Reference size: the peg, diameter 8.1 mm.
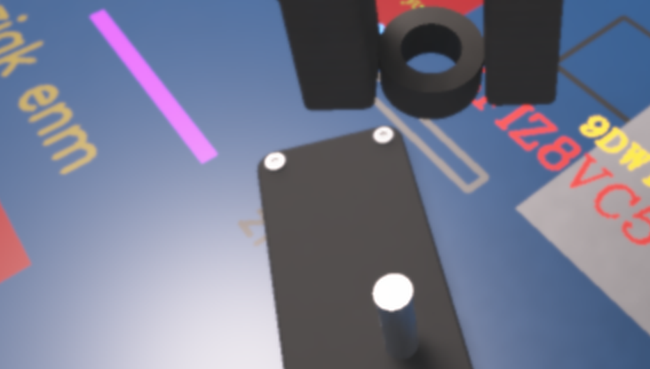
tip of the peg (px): (393, 291)
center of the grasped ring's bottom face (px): (431, 77)
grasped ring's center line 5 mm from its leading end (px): (431, 58)
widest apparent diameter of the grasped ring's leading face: 102 px
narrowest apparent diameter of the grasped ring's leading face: 84 px
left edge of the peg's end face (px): (374, 294)
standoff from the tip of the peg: 71.6 mm
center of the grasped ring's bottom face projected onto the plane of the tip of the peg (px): (449, 307)
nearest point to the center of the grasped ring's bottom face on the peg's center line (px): (353, 60)

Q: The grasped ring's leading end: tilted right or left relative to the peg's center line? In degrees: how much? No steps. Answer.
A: 2° left

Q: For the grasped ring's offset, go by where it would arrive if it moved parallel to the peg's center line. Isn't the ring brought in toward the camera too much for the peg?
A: Yes

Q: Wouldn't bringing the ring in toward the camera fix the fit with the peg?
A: No

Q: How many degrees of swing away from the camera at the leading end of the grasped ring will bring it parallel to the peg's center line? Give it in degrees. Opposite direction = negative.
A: -10
